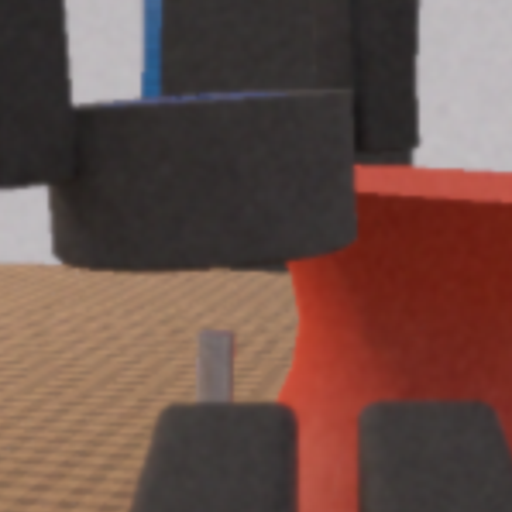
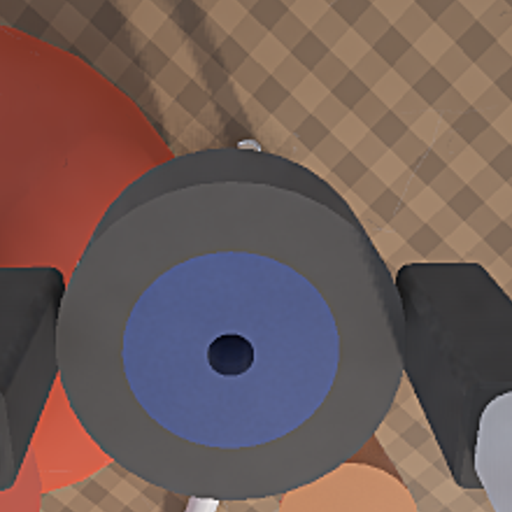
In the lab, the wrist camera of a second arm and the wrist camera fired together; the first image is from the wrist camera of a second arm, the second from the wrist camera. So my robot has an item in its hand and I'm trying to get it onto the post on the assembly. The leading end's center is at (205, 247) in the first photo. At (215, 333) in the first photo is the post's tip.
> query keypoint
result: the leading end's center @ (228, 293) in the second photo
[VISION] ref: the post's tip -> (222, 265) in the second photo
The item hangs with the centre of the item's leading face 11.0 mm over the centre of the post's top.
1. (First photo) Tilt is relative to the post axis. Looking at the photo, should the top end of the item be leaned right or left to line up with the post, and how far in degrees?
Right, 4°

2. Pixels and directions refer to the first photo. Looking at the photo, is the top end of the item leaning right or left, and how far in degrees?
Left, 4°

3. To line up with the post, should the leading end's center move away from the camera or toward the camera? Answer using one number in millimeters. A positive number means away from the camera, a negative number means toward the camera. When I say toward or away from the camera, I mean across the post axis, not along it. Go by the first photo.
+0.6

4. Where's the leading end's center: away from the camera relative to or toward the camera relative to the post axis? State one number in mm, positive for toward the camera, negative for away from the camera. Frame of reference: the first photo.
+0.6
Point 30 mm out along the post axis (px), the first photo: (220, 96)
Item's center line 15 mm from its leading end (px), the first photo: (198, 128)
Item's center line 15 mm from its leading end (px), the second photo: (230, 340)
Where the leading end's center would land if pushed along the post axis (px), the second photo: (233, 266)
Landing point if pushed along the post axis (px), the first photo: (203, 334)
